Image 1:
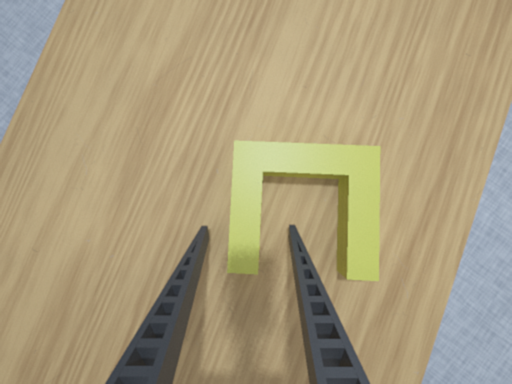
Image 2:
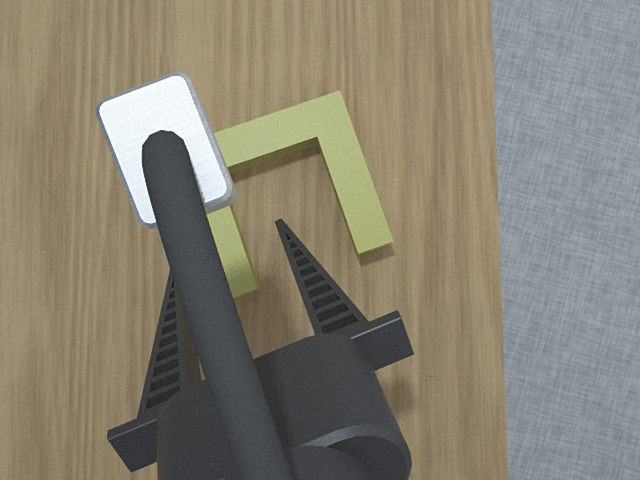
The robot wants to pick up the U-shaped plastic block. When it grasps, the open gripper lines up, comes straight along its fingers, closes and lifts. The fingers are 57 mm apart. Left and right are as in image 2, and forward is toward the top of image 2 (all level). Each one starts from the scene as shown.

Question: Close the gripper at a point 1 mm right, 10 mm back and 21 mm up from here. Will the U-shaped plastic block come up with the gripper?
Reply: No

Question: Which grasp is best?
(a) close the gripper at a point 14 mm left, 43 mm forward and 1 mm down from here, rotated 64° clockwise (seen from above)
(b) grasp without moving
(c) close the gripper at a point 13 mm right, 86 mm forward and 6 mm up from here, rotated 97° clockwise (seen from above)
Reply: (b)

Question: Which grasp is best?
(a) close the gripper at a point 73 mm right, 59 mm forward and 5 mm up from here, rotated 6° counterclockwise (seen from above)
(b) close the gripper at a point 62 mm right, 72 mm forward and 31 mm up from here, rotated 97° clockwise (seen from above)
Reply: (a)
